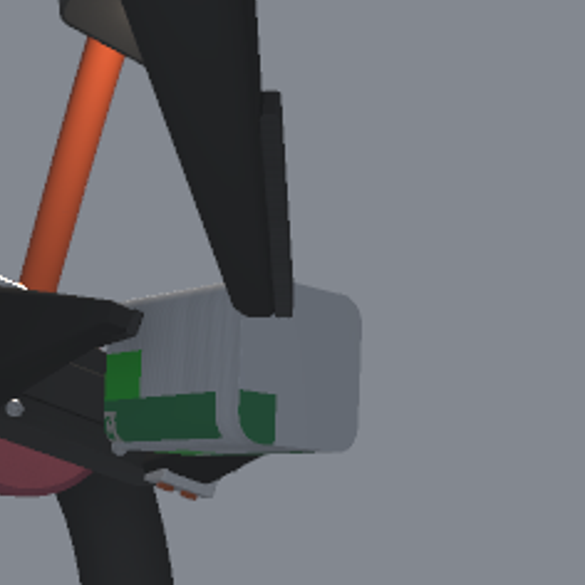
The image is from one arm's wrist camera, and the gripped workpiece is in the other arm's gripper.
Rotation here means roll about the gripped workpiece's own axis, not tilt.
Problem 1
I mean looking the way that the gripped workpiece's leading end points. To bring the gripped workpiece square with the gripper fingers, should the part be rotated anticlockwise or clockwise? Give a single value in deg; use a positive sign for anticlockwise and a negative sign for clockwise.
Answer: 16
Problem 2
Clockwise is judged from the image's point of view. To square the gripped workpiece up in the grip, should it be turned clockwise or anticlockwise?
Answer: Clockwise
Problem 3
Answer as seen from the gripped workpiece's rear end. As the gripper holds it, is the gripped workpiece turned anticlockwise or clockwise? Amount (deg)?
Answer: 16° clockwise
